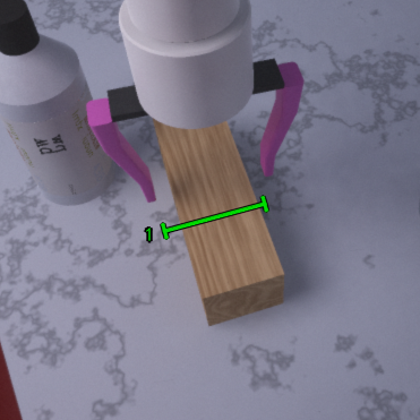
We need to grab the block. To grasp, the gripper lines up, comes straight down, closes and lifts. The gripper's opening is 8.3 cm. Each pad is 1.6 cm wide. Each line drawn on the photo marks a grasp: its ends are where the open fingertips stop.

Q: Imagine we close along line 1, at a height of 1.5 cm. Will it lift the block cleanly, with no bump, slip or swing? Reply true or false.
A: true
